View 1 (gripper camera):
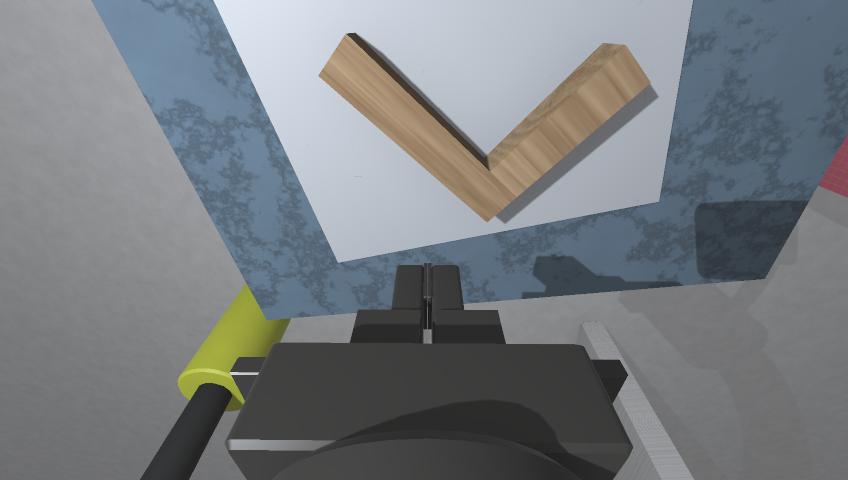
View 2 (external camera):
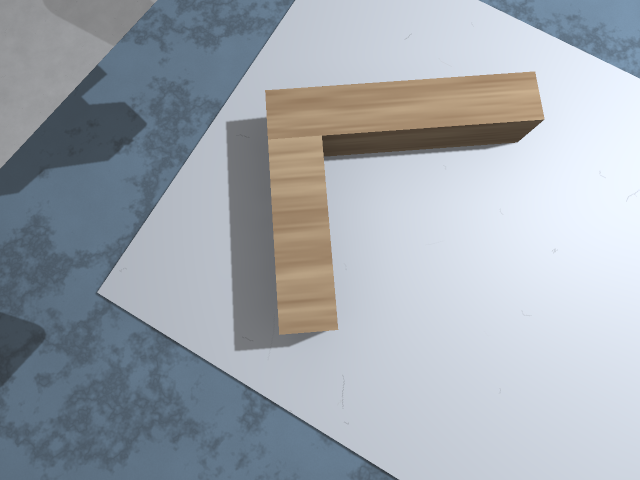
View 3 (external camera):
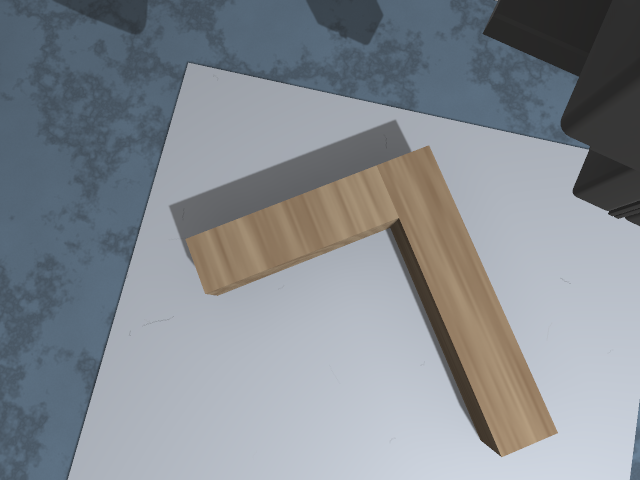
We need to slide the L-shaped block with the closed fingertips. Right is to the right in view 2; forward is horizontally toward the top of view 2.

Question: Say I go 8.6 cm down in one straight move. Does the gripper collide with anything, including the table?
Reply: No.
